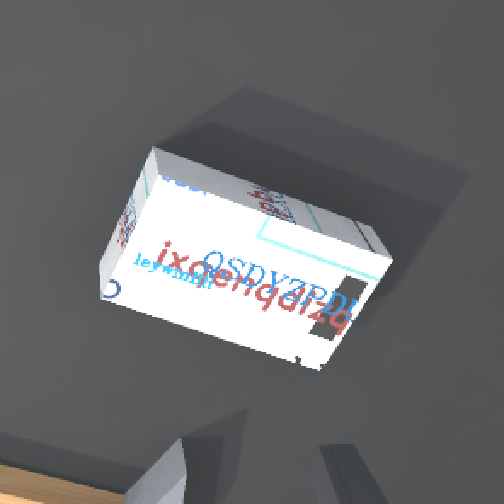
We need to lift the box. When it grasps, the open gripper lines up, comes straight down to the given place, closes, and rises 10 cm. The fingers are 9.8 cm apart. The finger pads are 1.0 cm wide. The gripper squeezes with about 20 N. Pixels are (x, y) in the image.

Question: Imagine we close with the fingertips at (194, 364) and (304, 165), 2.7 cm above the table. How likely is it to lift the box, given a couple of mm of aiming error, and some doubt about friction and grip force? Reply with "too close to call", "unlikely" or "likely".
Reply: too close to call
